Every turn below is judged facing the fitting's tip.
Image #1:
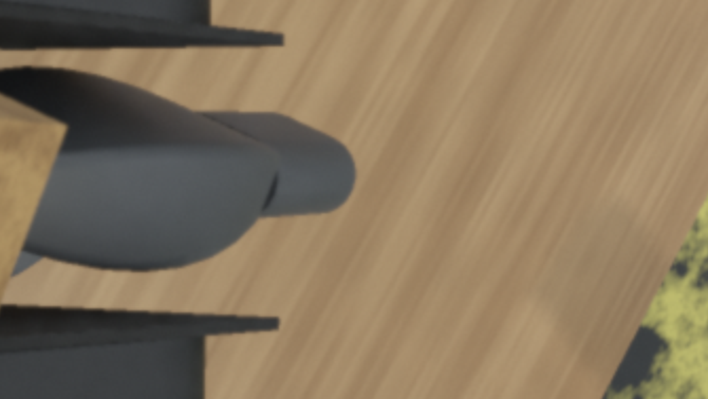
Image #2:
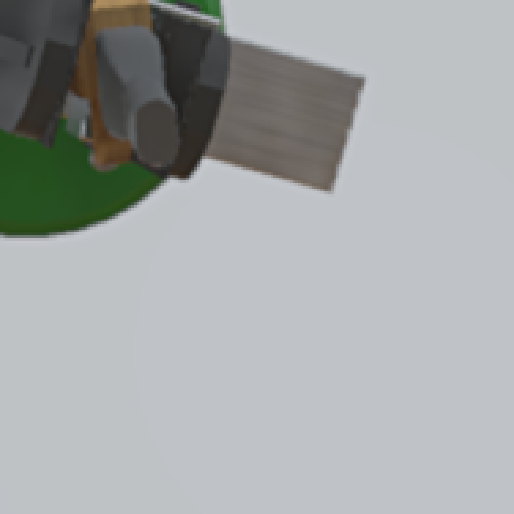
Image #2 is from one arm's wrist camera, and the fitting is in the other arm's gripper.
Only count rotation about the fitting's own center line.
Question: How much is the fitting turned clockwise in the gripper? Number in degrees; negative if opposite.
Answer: -23
